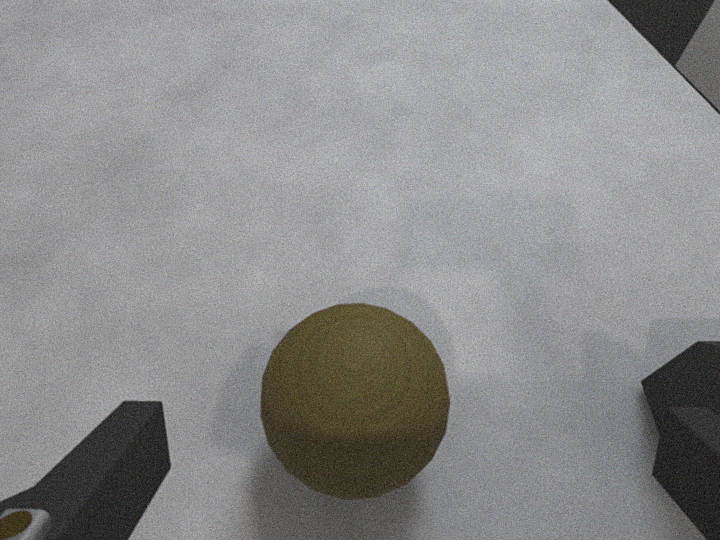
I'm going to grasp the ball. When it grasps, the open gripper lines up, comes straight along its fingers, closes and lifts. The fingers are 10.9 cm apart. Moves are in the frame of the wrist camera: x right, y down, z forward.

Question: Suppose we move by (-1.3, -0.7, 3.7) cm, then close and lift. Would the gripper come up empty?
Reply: No.

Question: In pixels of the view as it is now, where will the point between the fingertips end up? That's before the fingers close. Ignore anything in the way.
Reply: (353, 370)

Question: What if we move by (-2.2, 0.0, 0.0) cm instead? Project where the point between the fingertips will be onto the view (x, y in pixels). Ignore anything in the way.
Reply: (311, 438)

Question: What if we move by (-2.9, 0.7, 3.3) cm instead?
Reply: (301, 422)

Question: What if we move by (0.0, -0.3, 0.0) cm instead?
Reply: (410, 427)

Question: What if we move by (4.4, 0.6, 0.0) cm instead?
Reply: (606, 465)

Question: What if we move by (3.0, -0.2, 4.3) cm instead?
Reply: (489, 380)

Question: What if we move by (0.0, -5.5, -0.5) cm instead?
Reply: (413, 188)
